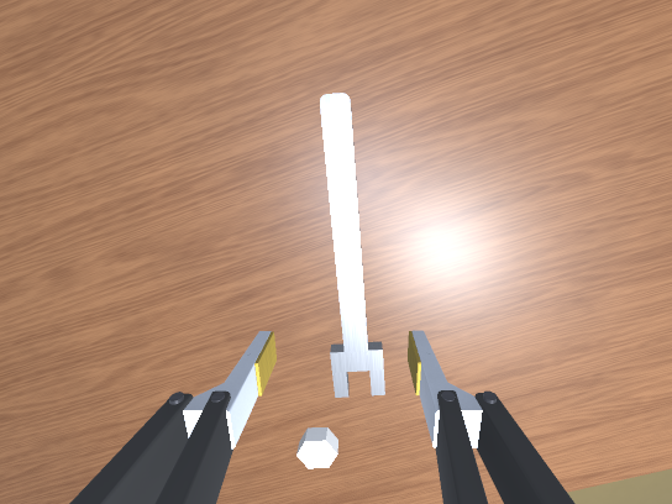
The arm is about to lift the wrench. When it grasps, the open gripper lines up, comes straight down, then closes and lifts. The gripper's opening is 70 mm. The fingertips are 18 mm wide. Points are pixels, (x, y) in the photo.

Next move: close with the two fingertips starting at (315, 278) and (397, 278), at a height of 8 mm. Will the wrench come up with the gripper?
Yes.
